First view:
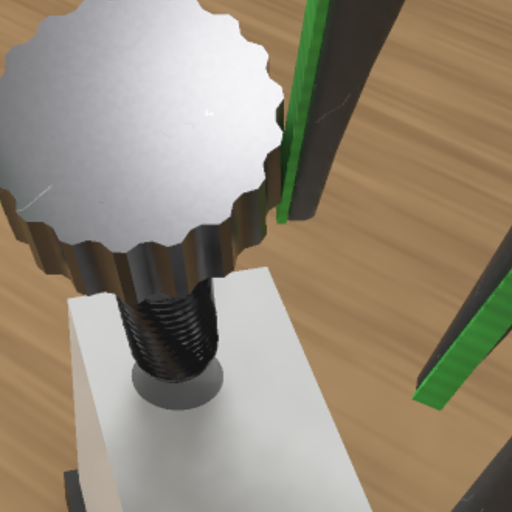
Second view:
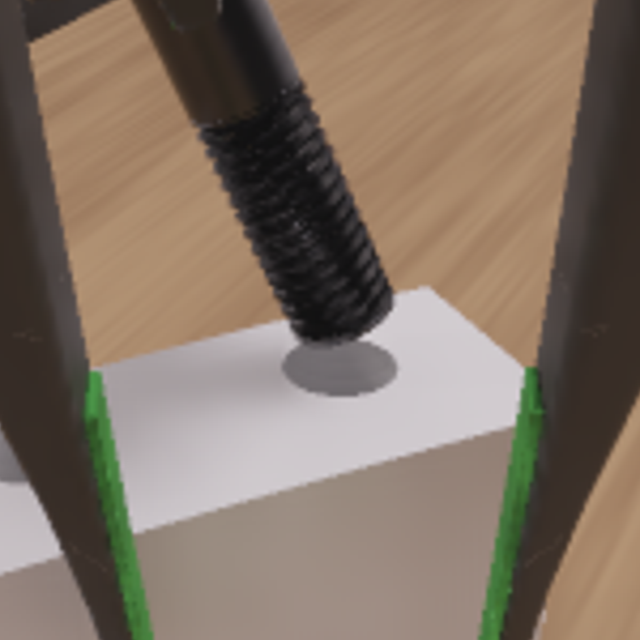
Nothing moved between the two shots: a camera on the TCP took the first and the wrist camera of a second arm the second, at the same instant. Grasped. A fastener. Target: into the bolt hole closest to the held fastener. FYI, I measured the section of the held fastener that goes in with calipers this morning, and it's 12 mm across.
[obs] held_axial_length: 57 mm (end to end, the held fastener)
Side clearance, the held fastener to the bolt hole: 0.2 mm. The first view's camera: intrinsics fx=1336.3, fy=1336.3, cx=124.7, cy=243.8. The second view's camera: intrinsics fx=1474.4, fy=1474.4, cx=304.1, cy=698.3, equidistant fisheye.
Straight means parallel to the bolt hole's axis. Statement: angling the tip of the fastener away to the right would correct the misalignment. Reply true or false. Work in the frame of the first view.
false
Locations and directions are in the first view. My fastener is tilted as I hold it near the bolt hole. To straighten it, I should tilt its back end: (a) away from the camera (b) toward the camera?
a
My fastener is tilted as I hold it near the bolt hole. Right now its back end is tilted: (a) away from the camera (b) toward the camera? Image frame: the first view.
b
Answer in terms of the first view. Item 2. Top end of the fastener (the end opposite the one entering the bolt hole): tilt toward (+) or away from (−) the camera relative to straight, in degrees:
22°
